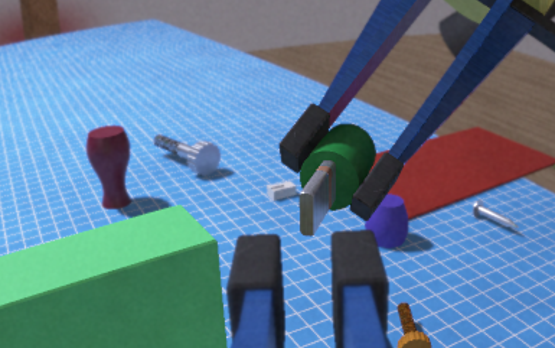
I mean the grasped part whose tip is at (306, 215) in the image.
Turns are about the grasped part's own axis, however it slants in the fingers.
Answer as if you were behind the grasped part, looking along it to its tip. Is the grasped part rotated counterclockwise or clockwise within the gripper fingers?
Clockwise

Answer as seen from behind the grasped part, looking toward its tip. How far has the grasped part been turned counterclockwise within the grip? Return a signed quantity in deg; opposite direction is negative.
-26
